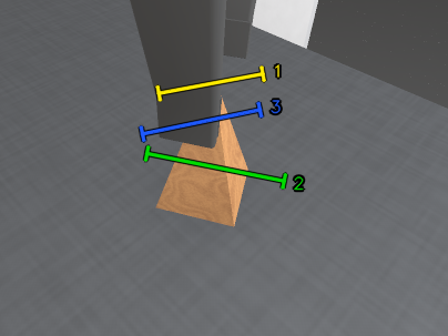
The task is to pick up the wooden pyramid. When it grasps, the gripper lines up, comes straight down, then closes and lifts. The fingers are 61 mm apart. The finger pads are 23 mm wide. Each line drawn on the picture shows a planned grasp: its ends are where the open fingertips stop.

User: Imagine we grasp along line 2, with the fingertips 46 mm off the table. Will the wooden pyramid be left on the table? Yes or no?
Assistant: Yes
